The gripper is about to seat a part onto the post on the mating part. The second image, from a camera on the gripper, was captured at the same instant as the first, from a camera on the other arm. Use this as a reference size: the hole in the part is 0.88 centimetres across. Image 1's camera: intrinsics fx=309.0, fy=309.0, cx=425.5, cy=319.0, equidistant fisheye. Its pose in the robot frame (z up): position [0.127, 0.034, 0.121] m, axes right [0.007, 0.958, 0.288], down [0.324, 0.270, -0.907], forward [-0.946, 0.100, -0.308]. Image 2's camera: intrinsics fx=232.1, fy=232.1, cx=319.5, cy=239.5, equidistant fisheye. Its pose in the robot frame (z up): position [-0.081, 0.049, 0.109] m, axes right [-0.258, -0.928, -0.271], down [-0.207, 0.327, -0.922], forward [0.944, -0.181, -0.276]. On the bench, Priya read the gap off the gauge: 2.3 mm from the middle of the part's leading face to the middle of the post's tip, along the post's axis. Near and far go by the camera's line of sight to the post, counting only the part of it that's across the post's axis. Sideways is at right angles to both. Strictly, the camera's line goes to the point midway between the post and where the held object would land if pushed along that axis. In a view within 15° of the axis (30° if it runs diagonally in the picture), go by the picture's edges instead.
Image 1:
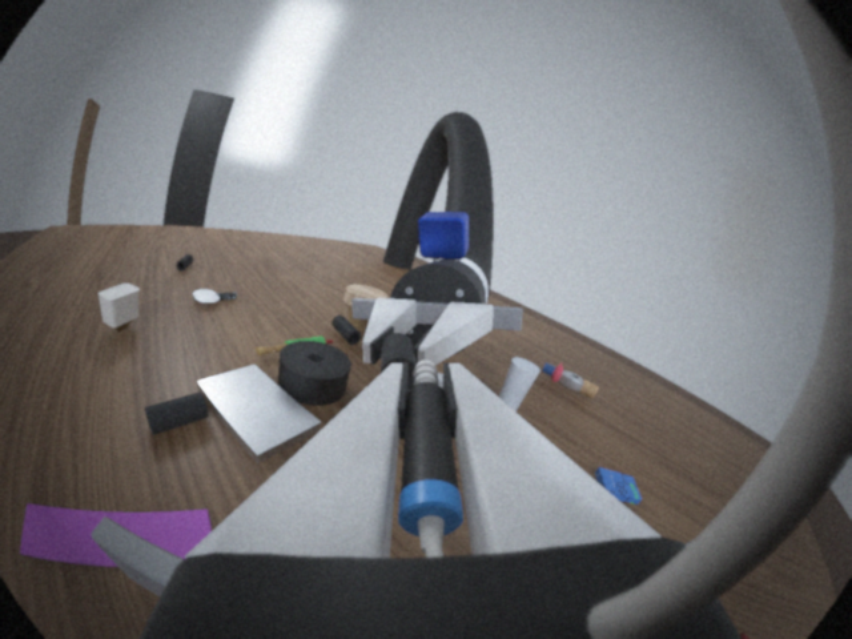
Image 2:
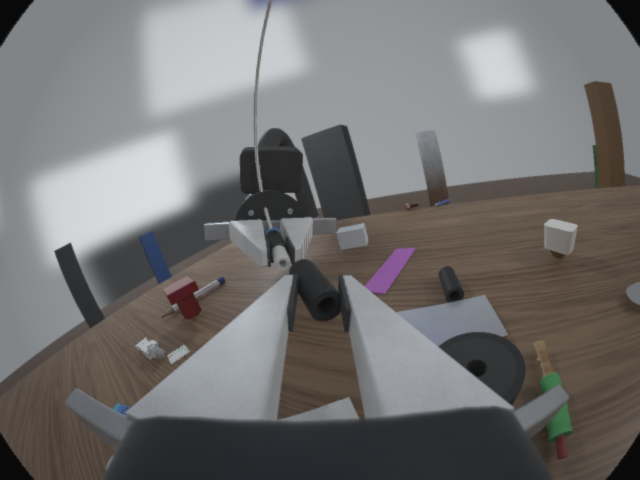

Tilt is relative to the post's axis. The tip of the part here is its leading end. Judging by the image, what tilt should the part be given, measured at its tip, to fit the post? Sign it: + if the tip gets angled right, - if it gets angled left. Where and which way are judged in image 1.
-5°
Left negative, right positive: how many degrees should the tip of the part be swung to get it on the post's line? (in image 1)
-5°
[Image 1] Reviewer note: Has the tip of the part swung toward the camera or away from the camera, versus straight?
The tip has swung 4° toward the camera.
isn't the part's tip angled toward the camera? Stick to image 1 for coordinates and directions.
yes
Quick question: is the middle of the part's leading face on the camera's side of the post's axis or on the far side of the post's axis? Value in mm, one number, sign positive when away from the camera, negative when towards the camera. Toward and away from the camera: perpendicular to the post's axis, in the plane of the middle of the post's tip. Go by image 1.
4.8
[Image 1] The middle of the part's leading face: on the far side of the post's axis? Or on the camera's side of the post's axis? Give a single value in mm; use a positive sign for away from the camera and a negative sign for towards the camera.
4.8
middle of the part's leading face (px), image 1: (399, 375)
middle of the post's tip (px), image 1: (425, 368)
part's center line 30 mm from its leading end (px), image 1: (397, 349)
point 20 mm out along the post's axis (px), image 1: (424, 347)
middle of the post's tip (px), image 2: (282, 263)
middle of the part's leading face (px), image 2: (302, 271)
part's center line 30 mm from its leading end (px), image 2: (324, 302)
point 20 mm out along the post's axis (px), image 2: (288, 279)
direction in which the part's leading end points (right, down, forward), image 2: [-0.36, -0.29, 0.89]
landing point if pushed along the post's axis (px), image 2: (301, 270)
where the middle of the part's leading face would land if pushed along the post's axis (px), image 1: (399, 378)
